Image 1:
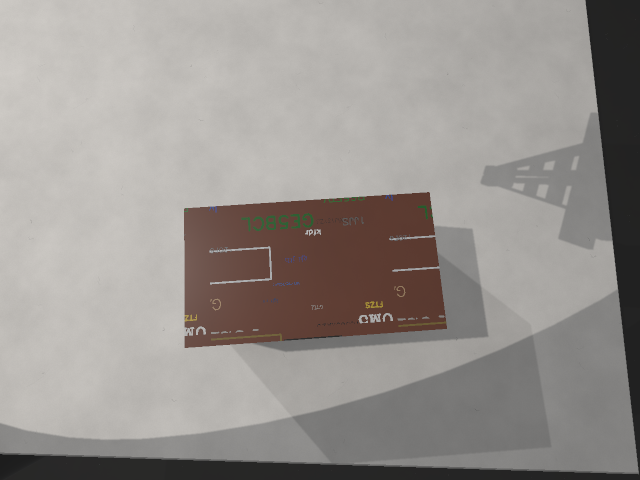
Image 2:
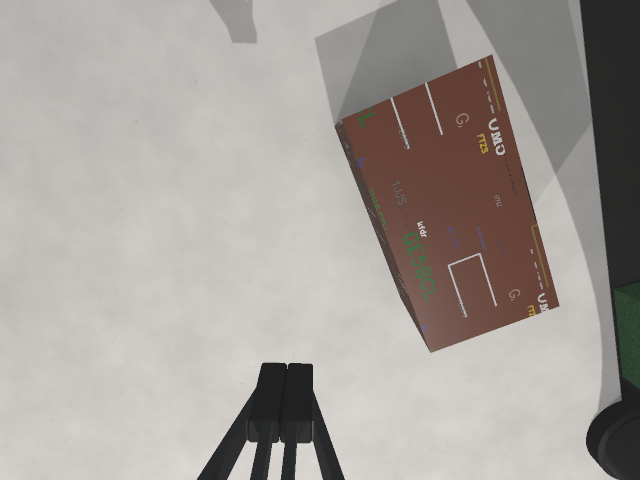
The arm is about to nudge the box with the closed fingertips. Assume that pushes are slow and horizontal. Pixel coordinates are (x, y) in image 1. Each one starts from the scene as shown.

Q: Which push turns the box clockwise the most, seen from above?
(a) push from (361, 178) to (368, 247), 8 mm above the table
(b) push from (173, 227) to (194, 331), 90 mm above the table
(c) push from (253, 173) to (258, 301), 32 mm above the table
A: (a)
